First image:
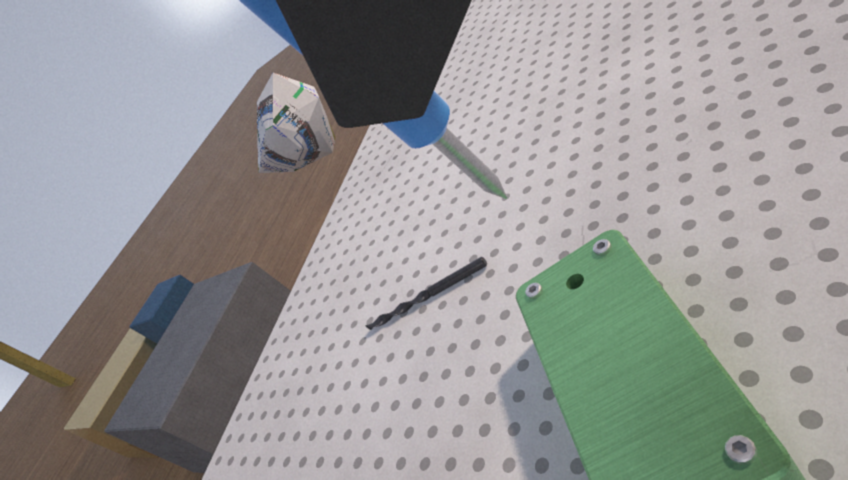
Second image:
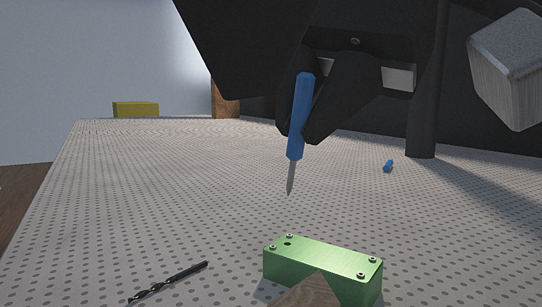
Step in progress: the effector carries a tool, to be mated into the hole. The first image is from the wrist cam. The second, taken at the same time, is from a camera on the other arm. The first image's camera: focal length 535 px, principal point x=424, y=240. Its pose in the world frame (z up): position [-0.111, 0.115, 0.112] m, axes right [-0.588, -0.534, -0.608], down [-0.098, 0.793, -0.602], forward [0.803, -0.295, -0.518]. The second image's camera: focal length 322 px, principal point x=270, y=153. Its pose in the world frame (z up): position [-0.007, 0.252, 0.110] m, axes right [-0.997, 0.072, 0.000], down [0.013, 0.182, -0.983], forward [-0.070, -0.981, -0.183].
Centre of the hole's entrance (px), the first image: x=574, y=281
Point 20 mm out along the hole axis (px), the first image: x=532, y=229
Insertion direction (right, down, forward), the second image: [0.00, 0.98, 0.18]
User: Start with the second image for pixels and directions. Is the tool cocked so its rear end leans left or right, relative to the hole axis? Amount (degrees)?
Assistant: Right, 7 degrees
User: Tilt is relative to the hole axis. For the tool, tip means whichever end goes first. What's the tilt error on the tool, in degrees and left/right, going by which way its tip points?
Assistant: 7° left
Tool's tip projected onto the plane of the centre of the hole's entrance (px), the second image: x=287, y=243
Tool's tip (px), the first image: x=506, y=198
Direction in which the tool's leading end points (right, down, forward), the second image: [-0.12, 0.93, 0.34]
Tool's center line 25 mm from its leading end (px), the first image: x=431, y=128
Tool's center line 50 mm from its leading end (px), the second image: x=300, y=116
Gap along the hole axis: 30.9 mm
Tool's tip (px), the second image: x=287, y=196
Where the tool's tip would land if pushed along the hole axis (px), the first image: x=575, y=281
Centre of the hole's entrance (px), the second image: x=287, y=243
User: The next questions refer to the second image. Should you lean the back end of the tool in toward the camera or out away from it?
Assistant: away
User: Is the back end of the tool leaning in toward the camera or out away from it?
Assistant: toward
